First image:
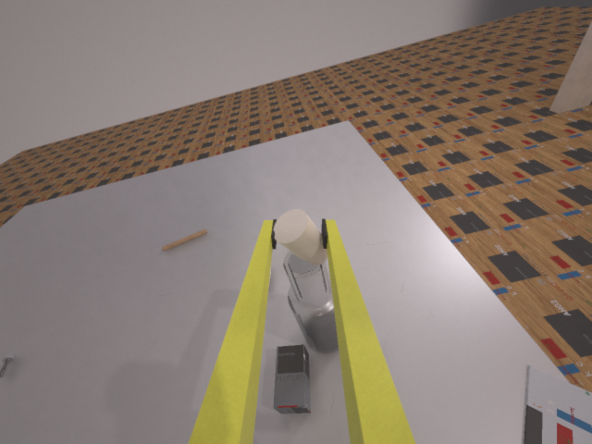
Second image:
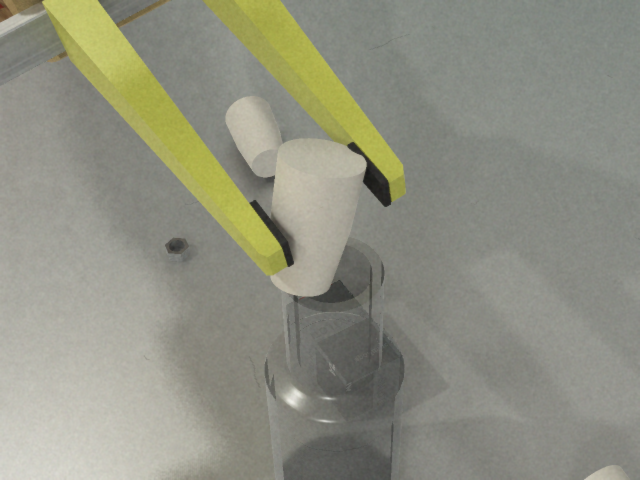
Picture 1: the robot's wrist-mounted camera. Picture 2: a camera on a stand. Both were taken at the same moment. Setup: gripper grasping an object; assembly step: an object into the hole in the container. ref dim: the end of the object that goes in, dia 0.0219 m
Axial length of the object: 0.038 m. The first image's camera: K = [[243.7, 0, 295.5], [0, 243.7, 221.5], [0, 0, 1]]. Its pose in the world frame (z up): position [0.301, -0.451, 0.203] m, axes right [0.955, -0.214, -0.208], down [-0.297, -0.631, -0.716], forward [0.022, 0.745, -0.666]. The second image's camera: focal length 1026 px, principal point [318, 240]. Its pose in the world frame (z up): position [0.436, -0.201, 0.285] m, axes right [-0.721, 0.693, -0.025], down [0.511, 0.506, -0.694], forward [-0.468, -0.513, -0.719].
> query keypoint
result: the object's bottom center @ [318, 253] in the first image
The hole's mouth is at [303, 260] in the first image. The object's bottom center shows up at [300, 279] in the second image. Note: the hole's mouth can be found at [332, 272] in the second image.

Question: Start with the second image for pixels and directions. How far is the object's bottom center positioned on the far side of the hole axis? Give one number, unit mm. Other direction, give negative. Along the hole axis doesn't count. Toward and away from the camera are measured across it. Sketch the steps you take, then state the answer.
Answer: The second image: bottom at [300, 279], hole at [332, 272]
The first image: bottom at [318, 253], hole at [303, 260]
Let g be the gap along the axis, d the offset away from the second image's camera, and s the offset to the right in the second image
s ≈ -8.9 mm
In the second image it looks -1.9 mm out along the axis: 0.67 g + 0.74 d + 0.02 s = -1.9
In the first image it looks 1.3 mm out along the axis: 0.63 g - 0.58 d + 0.51 s = 1.3
Solving: g = 3.9 mm, d = -5.8 mm
So: -5.8

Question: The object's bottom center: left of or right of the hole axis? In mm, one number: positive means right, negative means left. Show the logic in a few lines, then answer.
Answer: Bottom at [300, 279], hole at [332, 272]
Gap along the axis ≈ 3.9 mm
Pushed straight in, it lands at [301, 289]
Its miss has a component of 31.7 px left
Scale that way ≈ 3.56 px/mm
Offset = 31.7 / 3.56 = 8.9 mm
So: -8.9

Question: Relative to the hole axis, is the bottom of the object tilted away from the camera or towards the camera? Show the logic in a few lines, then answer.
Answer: Bottom at [300, 279]
30 mm back along its center line: [317, 183]
If it were straight, that would be at [296, 201]
The difference has a component of 22.1 px away from the camera
At about 2.65 px/mm, that's 22.1 / 2.65 = 8.3 mm
Its rear end leans asin(8.3 / 30) = 16° that way, so its bottom points towards the camera
So: towards

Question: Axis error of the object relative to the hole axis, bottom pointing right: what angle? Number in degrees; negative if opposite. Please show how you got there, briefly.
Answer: Bottom at [300, 279]
30 mm back along its center line: [317, 183]
If it were straight, that would be at [296, 201]
The difference has a component of 22.2 px right
At about 3.86 px/mm, that's 22.2 / 3.86 = 5.8 mm
Its rear end leans asin(5.8 / 30) = 11° that way, so its bottom points left
So: -11
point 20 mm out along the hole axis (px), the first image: [298, 241]
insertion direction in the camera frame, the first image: [0.21, 0.72, 0.67]
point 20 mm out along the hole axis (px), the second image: [330, 222]
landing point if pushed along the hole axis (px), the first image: [318, 257]
